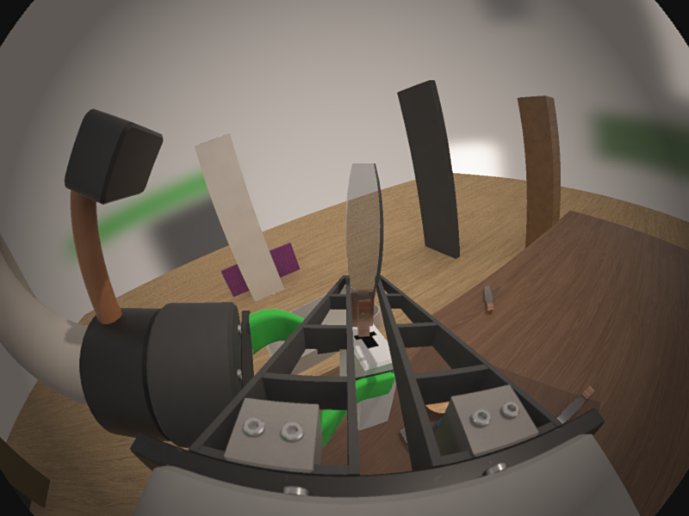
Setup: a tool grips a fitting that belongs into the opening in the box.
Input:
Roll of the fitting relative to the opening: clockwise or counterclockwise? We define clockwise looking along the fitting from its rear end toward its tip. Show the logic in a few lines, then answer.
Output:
Across its tip, its midline runs from (352, 330) to (373, 329)
Matched to the opening, that would run from (352, 332) to (372, 327)
So it's rolled about 17° clockwise
So: Clockwise

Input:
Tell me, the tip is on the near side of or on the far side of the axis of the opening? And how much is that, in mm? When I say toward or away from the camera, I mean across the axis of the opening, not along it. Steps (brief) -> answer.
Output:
Tip at (362, 329), opening at (368, 340)
Gap along the axis ≈ 6.2 mm
Pushed straight in, it lands at (362, 338)
Its miss has a component of 1.3 px to the far side
Scale that way ≈ 1.11 px/mm
Offset = 1.3 / 1.11 = 1.2 mm
So: 1.2 mm to the far side

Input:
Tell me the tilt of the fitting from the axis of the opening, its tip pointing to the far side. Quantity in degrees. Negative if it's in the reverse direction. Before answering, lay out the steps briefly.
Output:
If it were straight, the fitting would be seen about 53° from end-on
It's seen about 52° from end-on
Its rear end leans 53 - 52 = 1° to the near side, so its tip points to the far side
So: 1

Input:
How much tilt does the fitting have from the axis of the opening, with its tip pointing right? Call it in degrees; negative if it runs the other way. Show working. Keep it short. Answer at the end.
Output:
Tip at (362, 329)
50 mm back along its center line: (363, 243)
If it were straight, that would be at (367, 242)
The difference has a component of 3.2 px left
At about 2.15 px/mm, that's 3.2 / 2.15 = 1.5 mm
Its rear end leans asin(1.5 / 50) = 2° that way, so its tip points right
So: 2

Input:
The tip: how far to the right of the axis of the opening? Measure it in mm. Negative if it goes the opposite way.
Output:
-3.7

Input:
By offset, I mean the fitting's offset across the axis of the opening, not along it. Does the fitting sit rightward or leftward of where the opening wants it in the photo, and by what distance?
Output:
Leftward, 3.7 mm

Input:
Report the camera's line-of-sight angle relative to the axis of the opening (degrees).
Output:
50

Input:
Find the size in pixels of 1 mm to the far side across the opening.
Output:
1.1

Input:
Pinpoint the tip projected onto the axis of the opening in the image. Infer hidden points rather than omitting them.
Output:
(369, 331)
